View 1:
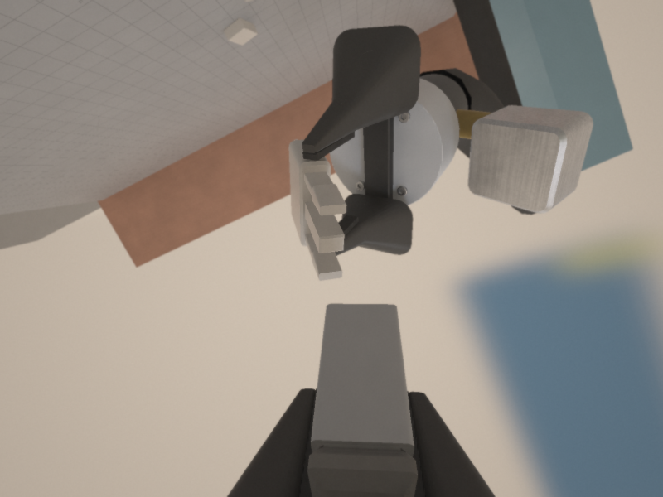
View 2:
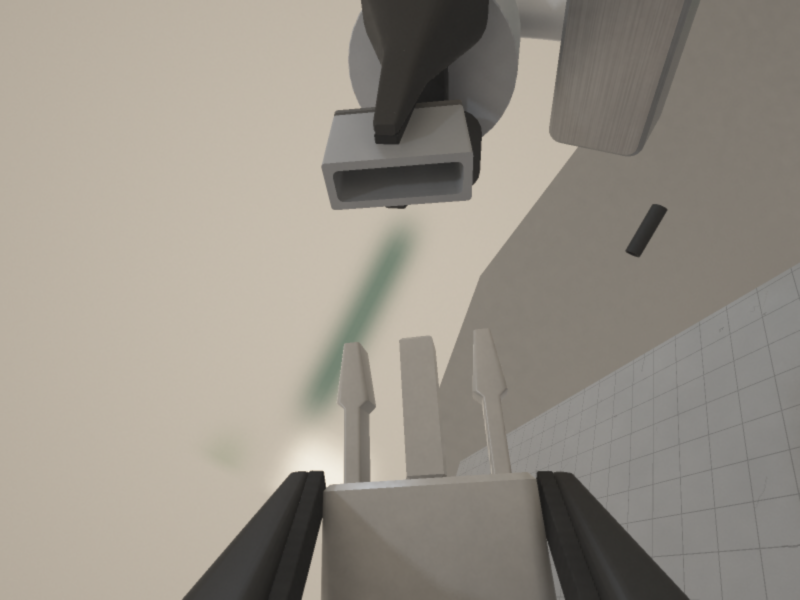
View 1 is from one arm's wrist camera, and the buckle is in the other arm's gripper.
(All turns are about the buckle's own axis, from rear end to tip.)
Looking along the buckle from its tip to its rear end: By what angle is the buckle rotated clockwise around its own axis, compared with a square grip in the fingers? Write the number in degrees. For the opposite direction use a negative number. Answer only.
6
